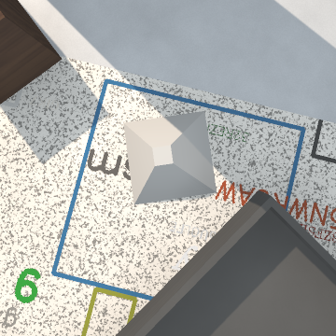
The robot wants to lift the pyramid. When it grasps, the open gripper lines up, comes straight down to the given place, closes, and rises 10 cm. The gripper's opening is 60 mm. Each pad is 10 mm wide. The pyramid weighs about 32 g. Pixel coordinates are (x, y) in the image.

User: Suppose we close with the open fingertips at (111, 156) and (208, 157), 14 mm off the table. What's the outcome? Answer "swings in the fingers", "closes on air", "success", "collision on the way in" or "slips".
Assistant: slips
